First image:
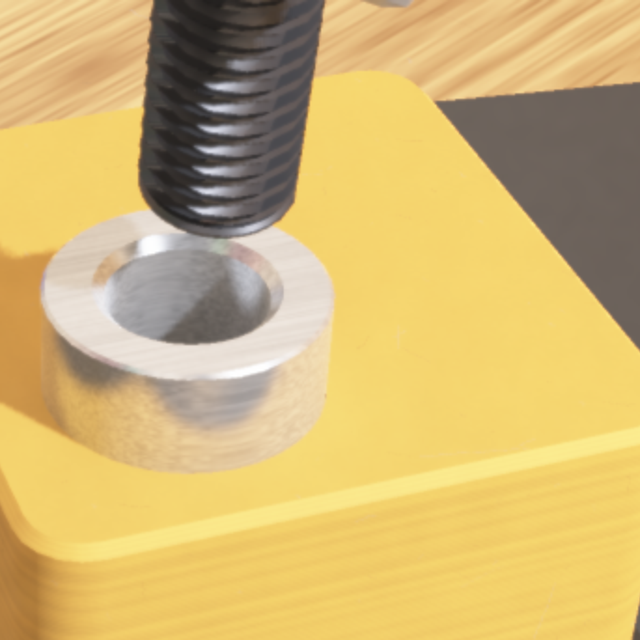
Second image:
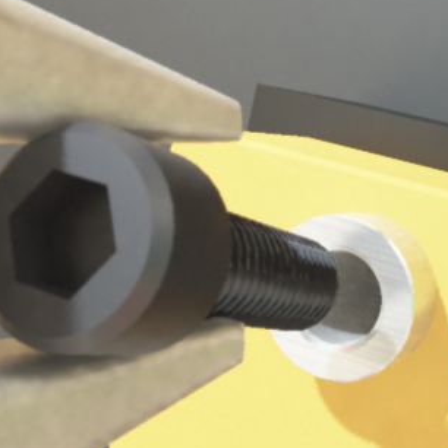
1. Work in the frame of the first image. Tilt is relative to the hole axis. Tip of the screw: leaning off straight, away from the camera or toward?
Away
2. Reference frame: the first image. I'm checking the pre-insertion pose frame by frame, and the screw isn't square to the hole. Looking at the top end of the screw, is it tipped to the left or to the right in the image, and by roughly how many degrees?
To the right, about 3°
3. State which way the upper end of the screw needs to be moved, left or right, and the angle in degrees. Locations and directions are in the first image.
Left, 3 degrees
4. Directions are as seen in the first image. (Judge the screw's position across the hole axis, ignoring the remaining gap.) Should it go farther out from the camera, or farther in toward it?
Farther out from the camera, 3.2 mm.
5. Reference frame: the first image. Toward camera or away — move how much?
3.2 mm away from the camera.
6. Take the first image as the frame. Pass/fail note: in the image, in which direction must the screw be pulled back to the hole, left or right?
Left
